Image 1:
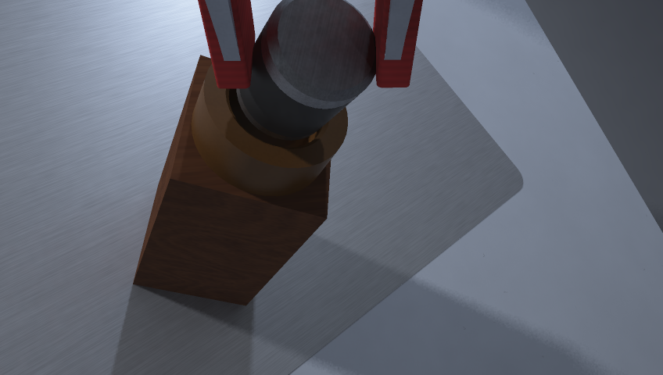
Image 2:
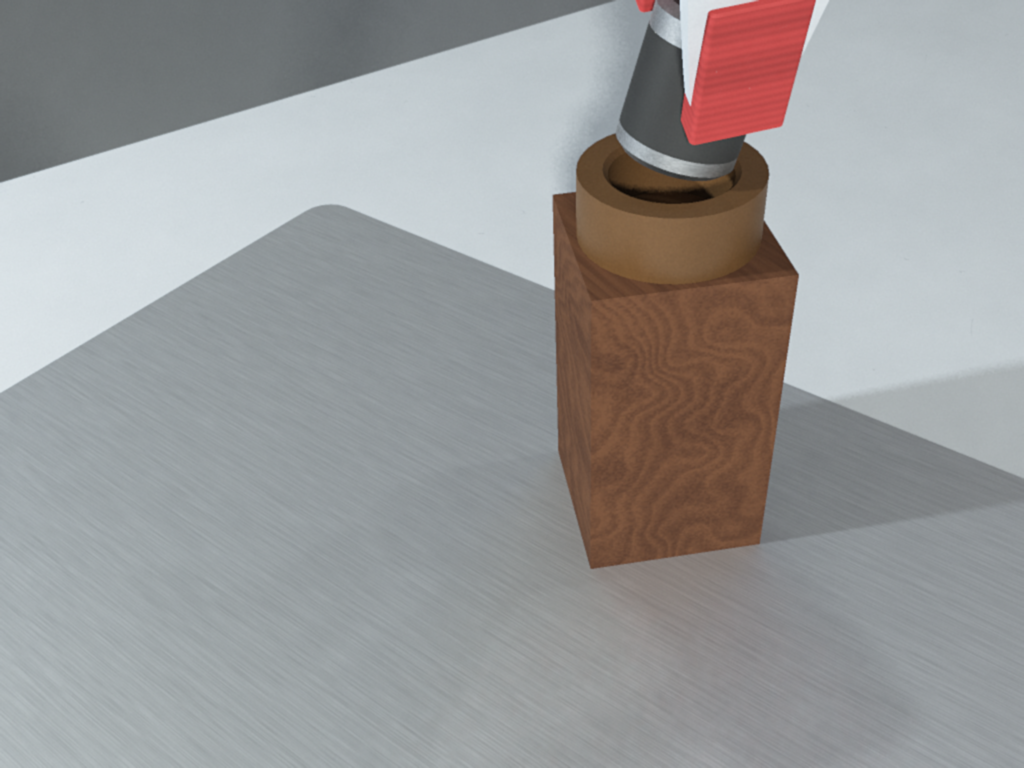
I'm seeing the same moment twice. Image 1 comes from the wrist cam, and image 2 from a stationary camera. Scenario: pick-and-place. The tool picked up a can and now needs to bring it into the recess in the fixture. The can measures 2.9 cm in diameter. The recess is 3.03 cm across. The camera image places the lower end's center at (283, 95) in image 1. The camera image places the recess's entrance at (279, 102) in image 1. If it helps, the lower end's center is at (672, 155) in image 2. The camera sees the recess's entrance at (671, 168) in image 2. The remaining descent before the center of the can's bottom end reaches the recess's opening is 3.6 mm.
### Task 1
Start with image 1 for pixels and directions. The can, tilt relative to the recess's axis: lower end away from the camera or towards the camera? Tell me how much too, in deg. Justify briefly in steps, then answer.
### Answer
Lower end at (283, 95)
30 mm back along its center line: (319, 51)
If it were straight, that would be at (322, 24)
The difference has a component of 20.6 px towards the camera
At about 2.65 px/mm, that's 20.6 / 2.65 = 7.8 mm
Its top leans asin(7.8 / 30) = 15° that way, so its lower end points away from the camera
Answer: Away, 15°

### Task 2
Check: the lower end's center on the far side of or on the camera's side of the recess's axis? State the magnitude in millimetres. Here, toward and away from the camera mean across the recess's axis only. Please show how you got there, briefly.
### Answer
Image 1: lower end at (283, 95), recess at (279, 102)
Image 2: lower end at (672, 155), recess at (671, 168)
Let g be the gap along the axis, d the offset away from image 1's camera, and s the offset to the right in image 1
s ≈ 0.0 mm
In image 1 it looks 2.4 mm out along the axis: 0.67 g + 0.74 d = 2.4
In image 2 it looks 0.0 mm across the axis (right is positive): -1.0 d - 0.01 s = 0.0
Solving: g = 3.6 mm, d = 0.0 mm
Answer: 0.0 mm
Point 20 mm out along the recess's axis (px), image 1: (303, 59)
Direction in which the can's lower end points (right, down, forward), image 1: [-0.38, 0.22, 0.90]
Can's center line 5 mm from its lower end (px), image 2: (679, 135)
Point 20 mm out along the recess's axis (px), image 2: (675, 89)
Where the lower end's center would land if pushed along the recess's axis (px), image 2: (671, 168)
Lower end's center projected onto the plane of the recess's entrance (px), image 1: (279, 102)
